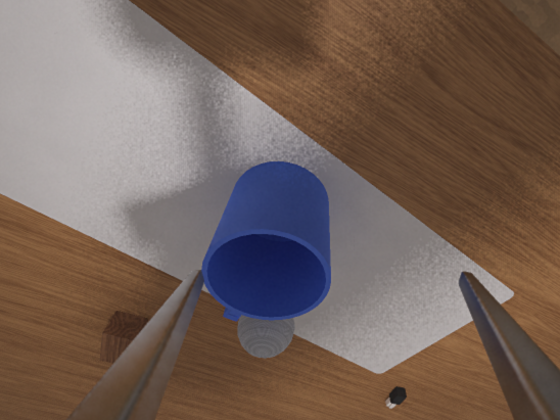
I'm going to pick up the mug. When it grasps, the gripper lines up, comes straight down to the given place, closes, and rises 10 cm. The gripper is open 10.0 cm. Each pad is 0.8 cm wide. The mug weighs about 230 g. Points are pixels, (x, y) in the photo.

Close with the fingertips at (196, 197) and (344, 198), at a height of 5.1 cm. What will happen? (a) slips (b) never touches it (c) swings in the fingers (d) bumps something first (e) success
a
